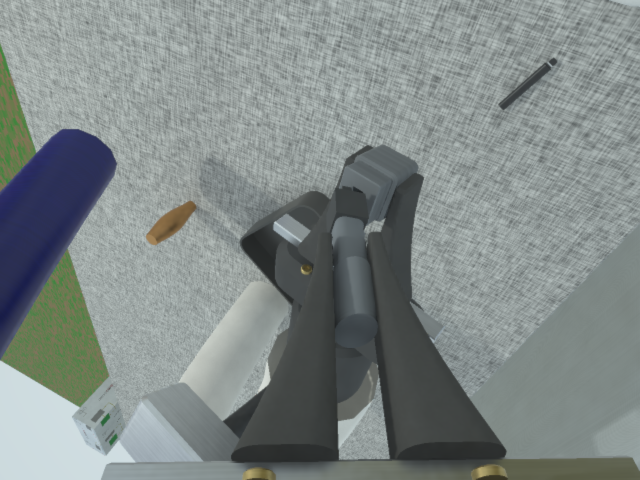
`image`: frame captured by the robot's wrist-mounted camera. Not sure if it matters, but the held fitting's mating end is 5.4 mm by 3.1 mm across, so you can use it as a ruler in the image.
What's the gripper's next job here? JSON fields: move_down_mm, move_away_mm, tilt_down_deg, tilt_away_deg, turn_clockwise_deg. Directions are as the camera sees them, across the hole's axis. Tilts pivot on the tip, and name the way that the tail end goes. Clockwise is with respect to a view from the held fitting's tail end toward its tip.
{"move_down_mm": 3.0, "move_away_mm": -2.2, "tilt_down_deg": -32, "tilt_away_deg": 24, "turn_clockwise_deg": -2}
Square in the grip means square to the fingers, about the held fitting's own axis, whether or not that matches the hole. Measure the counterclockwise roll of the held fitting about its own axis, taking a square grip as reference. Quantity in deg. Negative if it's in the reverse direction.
-14.7
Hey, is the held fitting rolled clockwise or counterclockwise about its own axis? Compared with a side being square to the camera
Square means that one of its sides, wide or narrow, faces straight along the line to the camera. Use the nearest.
clockwise
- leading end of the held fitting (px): x=344, y=192
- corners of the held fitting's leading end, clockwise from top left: x=342, y=185, x=351, y=187, x=346, y=200, x=337, y=198
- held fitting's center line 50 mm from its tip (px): x=354, y=315
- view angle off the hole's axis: 39.9 degrees
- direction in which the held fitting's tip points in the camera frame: [-0.01, -0.66, 0.75]
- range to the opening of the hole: 13.6 cm
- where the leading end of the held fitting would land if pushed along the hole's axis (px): x=346, y=191
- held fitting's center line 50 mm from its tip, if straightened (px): x=226, y=259
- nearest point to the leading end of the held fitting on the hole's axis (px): x=353, y=198
